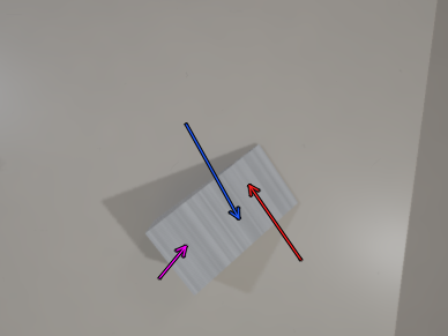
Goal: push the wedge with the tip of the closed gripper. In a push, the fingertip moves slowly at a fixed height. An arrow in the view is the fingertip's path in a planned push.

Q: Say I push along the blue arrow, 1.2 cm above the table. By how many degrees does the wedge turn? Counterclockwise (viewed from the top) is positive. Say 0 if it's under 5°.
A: -36
